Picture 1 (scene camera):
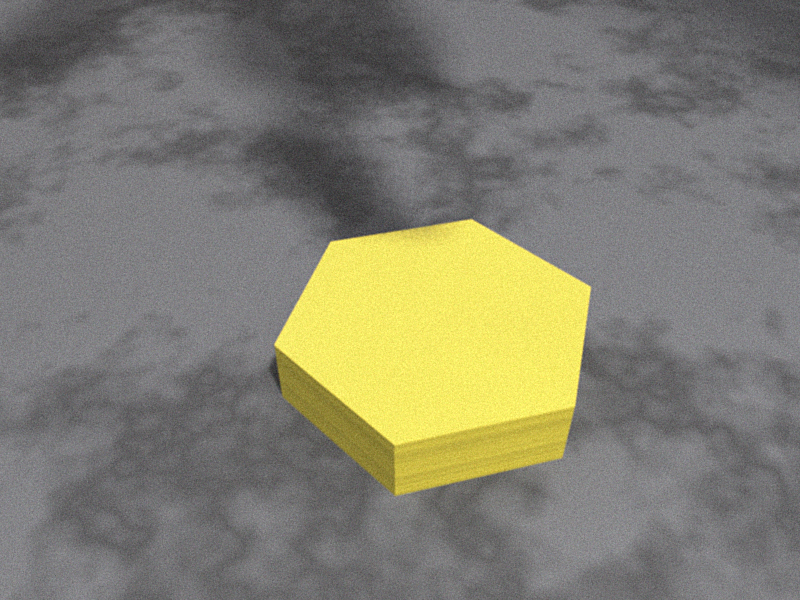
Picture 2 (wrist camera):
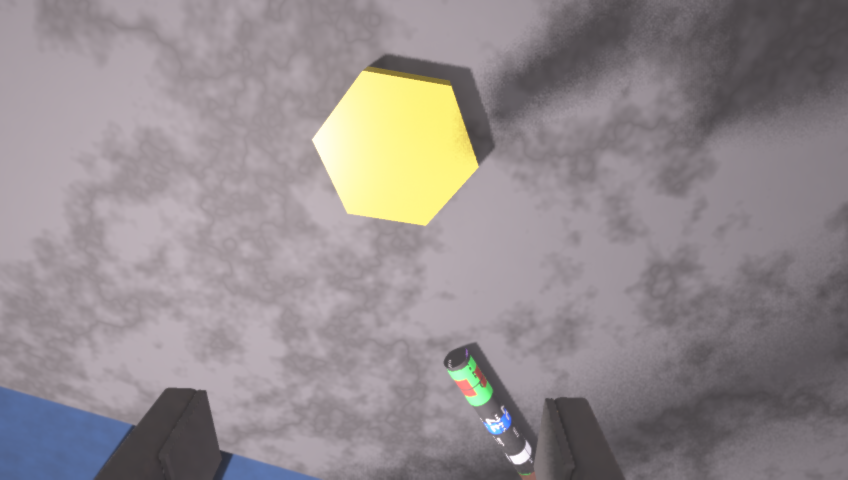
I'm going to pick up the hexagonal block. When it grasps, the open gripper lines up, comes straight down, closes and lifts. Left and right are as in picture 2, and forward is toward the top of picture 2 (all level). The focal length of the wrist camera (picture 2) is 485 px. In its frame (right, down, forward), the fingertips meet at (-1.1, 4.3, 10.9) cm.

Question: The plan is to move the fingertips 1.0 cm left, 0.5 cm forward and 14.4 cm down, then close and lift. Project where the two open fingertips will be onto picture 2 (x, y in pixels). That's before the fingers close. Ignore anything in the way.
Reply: (311, 189) and (460, 192)

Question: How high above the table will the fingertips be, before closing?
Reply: 0.9 cm

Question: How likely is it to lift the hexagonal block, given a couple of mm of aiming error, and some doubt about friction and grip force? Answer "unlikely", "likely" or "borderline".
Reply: unlikely
